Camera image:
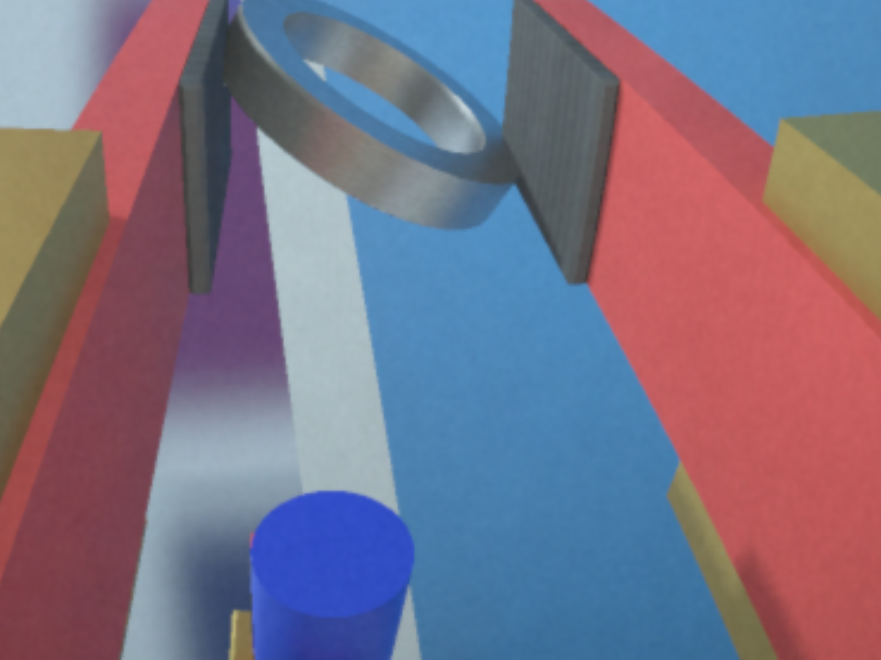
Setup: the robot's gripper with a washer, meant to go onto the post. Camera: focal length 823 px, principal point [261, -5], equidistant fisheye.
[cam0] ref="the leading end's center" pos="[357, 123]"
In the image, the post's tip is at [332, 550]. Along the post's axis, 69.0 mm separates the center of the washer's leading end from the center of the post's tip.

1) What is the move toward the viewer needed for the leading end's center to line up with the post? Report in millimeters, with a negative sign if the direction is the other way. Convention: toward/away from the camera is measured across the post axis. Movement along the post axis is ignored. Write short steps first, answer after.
Leading end at [357, 123], post at [332, 550]
Gap along the axis ≈ 69.0 mm
Pushed straight on, it lands at [335, 486]
Its miss has a component of 64.7 px away from the viewer
Scale that way ≈ 4.74 px/mm
Offset = 64.7 / 4.74 = 13.6 mm
Answer: 13.6

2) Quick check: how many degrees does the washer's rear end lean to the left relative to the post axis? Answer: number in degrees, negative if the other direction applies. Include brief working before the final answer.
Leading end at [357, 123]
10 mm back along its center line: [401, 56]
If it were straight, that would be at [360, 46]
The difference has a component of 41.2 px to the right
At about 8.5 px/mm, that's 41.2 / 8.5 = 4.8 mm
Its rear end leans asin(4.8 / 10) = 29° that way, so its leading end points to the left
Answer: -29
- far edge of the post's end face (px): [337, 490]
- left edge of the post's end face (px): [251, 544]
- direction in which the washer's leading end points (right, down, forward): [-0.48, 0.83, 0.28]
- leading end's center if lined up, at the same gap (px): [358, 180]
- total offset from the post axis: 13.7 mm
